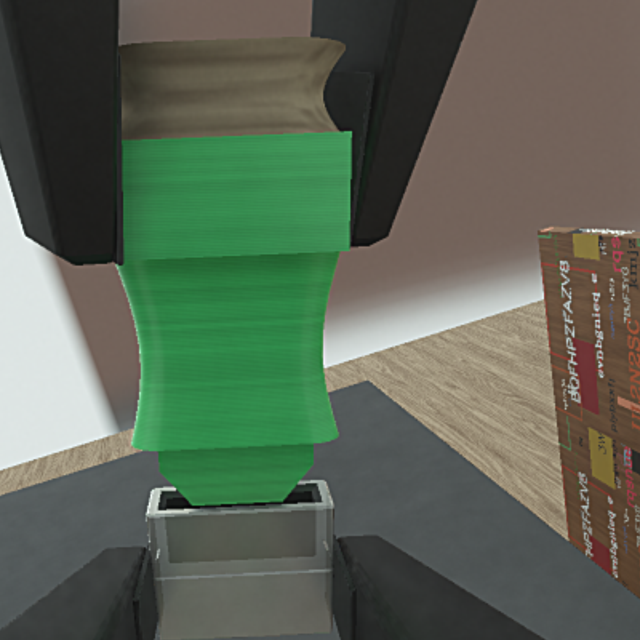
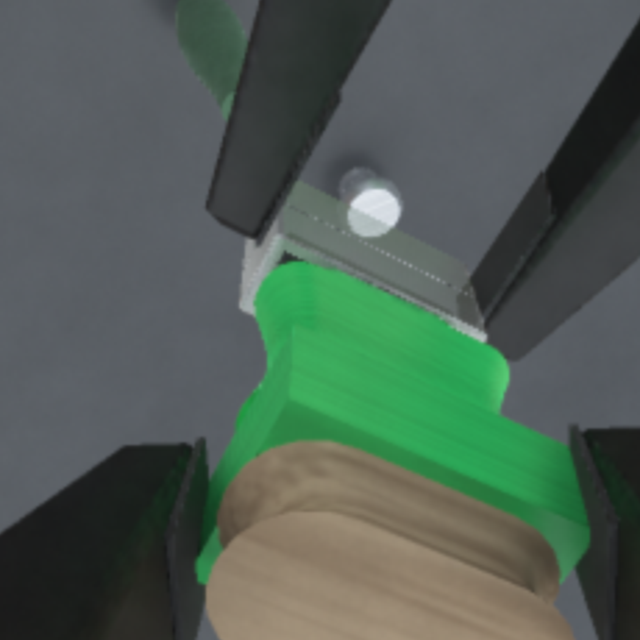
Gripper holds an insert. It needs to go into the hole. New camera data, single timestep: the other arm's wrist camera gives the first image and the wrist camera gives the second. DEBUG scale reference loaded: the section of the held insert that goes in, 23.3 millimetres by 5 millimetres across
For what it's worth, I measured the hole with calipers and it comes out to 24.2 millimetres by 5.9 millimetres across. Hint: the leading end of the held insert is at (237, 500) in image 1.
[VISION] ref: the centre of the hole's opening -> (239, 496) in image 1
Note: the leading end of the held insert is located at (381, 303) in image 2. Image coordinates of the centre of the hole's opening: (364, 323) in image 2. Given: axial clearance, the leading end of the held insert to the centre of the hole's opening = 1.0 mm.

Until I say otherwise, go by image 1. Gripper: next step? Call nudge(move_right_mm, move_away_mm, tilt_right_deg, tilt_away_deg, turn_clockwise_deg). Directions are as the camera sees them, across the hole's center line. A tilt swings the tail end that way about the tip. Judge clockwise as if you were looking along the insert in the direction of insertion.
nudge(0.3, 3.7, 0, -4, 1)

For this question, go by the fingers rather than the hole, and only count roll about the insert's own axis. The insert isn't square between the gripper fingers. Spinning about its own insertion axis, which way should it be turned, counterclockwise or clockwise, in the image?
counterclockwise
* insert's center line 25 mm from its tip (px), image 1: (230, 337)
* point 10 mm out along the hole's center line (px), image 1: (236, 437)
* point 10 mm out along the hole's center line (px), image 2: (368, 359)
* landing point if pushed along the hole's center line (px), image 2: (381, 299)
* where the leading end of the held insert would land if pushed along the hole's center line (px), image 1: (237, 505)
